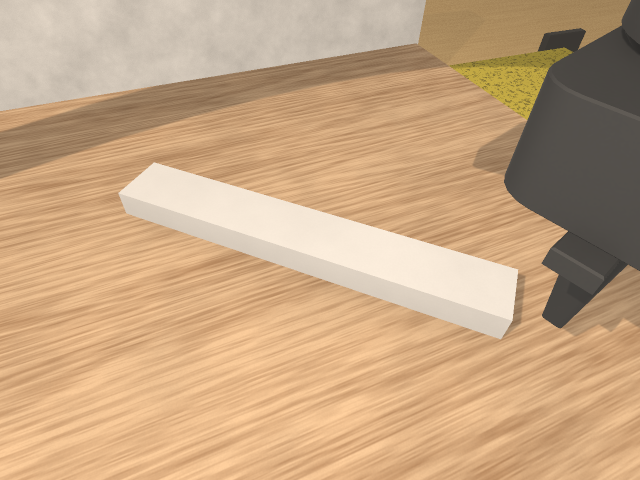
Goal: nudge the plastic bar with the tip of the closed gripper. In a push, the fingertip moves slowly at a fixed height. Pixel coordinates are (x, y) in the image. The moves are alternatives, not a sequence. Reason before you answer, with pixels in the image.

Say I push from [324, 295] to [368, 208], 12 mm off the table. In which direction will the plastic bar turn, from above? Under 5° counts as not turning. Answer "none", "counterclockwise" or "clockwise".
Center of mass: [303, 238]
Looking along the push, its line passes 27 mm right of the center of mass.
Pushing on the right turns it counterclockwise.
Answer: counterclockwise

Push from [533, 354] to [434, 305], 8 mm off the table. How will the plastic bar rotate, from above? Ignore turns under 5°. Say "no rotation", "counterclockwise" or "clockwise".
Center of mass: [303, 238]
The line of the push goes through the center of mass.
That leaves almost no lever to turn it.
Answer: no rotation

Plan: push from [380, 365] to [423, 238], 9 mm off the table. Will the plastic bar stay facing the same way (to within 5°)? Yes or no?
Center of mass: [303, 238]
Looking along the push, its line passes 65 mm right of the center of mass.
Pushing on the right turns it counterclockwise.
Answer: No
